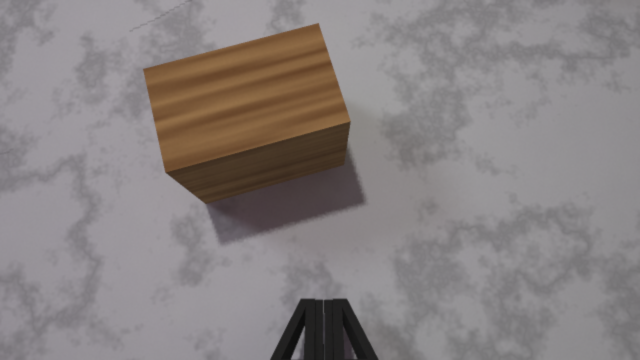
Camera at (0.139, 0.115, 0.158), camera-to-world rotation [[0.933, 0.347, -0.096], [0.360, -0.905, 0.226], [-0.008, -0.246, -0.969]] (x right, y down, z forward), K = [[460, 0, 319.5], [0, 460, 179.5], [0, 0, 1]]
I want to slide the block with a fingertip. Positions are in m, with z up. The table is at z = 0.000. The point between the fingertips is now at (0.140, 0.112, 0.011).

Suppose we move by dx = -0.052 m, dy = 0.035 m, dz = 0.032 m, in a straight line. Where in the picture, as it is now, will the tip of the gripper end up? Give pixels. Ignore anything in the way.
(190, 111)

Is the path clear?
No.
